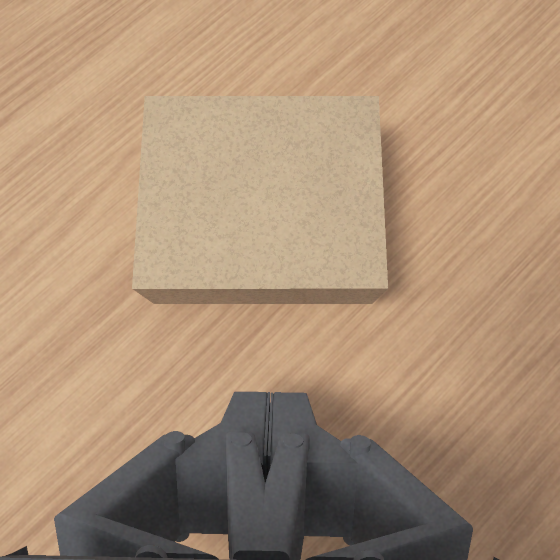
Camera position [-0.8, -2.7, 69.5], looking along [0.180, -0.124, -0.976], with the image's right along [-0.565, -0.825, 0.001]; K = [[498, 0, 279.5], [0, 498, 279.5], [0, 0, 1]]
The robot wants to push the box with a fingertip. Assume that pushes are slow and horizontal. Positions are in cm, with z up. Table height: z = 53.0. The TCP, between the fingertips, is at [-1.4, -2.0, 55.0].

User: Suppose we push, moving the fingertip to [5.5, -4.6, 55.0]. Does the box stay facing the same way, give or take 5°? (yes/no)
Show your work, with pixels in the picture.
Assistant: The push goes from [269, 424] to [215, 184].
In the picture, it goes mostly up.
The center of mass is at [262, 203]. Projected to the push's height, it's at [261, 194].
The push's line passes left of the center of mass.
Pushing up, left of the center of mass, turns it clockwise.
Answer: no

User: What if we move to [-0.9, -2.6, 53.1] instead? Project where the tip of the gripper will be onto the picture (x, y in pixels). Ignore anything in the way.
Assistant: [278, 392]

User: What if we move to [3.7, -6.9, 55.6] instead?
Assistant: [311, 182]
